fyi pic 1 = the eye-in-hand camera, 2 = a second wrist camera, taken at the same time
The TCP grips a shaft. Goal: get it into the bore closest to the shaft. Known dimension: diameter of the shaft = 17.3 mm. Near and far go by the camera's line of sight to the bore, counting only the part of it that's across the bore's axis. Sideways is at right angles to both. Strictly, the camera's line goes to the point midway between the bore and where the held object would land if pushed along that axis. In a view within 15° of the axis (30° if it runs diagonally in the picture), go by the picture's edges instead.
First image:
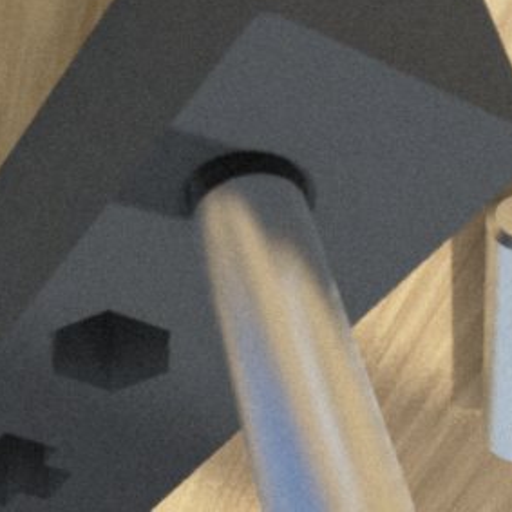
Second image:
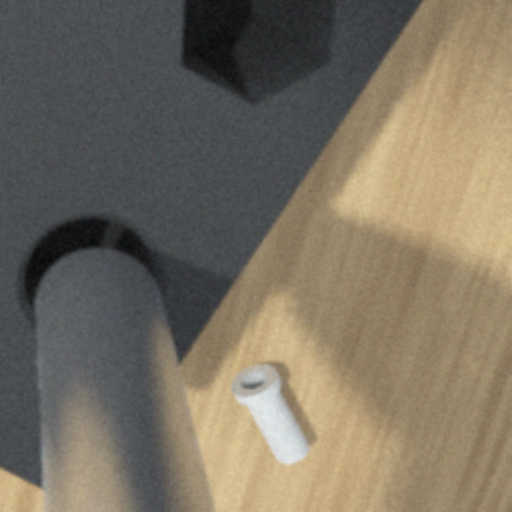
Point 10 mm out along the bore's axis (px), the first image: (252, 249)
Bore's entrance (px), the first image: (246, 200)
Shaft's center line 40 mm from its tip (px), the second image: (121, 459)
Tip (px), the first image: (246, 206)
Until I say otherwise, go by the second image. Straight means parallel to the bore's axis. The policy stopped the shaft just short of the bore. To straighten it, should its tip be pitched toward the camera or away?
Its tip should be pitched toward the camera.
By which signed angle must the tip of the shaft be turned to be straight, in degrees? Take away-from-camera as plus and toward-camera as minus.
-3°
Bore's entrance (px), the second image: (91, 282)
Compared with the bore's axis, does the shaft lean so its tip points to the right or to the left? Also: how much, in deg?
Right, 7°
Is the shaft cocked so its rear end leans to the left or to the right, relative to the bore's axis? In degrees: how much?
Left, 7°
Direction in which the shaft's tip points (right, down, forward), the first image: [-0.14, -0.64, 0.76]
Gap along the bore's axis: 2.6 mm
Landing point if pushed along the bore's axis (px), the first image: (244, 194)
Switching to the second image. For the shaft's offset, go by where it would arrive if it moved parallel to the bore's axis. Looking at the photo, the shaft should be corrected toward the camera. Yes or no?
Yes
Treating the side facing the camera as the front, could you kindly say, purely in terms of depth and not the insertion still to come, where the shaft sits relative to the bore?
Behind it
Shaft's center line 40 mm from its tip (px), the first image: (316, 440)
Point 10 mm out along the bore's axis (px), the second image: (106, 314)
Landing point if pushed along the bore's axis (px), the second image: (93, 291)
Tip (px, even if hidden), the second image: (97, 299)
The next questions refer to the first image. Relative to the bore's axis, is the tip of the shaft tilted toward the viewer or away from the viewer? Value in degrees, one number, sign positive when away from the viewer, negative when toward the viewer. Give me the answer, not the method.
-1
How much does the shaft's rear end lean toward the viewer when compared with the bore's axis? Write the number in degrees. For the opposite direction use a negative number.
-1
